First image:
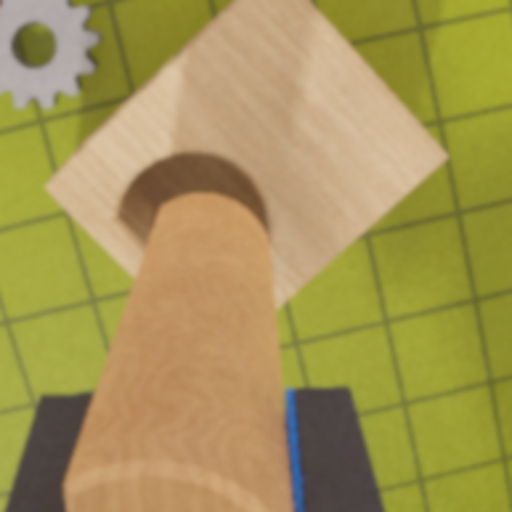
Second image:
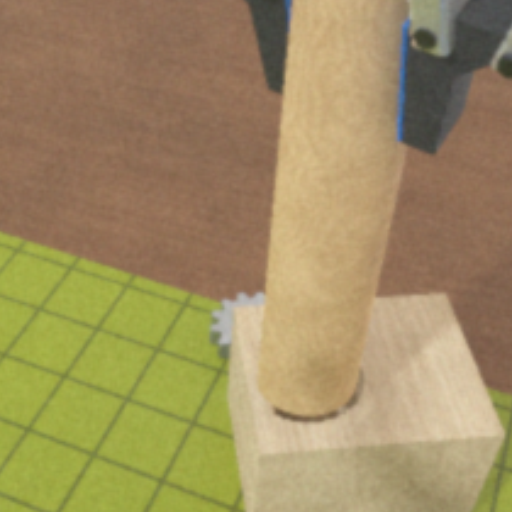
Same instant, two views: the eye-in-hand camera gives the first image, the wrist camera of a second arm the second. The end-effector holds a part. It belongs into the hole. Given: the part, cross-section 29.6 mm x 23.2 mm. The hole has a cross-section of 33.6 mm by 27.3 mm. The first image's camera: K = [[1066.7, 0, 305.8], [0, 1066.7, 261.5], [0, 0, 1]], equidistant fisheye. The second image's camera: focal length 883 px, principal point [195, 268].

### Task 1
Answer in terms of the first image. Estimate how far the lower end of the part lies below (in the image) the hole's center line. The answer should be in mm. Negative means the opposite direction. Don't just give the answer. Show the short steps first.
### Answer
Tip at [203, 259], hole at [191, 228]
Gap along the axis ≈ 6.2 mm
Pushed straight in, it lands at [203, 251]
Its miss has a component of 23.6 px toward the bottom of the picture
Scale that way ≈ 4.4 px/mm
Offset = 23.6 / 4.4 = 5.4 mm
Answer: 5.4
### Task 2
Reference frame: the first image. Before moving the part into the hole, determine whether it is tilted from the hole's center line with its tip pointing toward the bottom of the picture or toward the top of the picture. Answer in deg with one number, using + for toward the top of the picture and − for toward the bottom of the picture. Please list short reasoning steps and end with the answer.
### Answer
Tip at [203, 259]
50 mm back along its center line: [191, 337]
If it were straight, that would be at [193, 338]
The difference has a component of 1.8 px toward the top of the picture
At about 5.52 px/mm, that's 1.8 / 5.52 = 0.3 mm
Its rear end leans asin(0.3 / 50) = 0° that way
Answer: 0
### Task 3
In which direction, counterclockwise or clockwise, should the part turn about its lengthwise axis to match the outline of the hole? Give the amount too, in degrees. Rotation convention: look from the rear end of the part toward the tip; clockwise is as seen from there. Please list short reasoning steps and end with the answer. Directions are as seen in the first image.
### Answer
Across its tip, its midline runs from [155, 260] to [251, 258]
Matched to the hole, that would run from [168, 290] to [238, 227]
So it's rolled about 42° clockwise
Answer: Counterclockwise, 42 degrees
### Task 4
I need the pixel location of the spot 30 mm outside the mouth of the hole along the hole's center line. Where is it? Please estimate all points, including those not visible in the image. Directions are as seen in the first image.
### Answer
[184, 266]
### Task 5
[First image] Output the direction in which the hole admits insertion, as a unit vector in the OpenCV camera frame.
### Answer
[-0.06, -0.27, 0.96]
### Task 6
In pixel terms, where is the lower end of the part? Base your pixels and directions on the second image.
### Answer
[304, 376]
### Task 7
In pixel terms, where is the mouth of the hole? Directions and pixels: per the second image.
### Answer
[303, 374]
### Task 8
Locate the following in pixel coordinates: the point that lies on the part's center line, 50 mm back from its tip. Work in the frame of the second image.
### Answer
[323, 247]
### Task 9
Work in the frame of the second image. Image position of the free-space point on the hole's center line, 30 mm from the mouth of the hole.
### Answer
[314, 304]
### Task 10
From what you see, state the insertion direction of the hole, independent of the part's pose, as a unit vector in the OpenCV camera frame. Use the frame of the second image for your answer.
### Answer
[-0.01, 0.72, 0.70]
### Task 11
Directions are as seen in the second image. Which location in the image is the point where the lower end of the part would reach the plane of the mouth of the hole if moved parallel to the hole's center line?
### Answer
[301, 389]
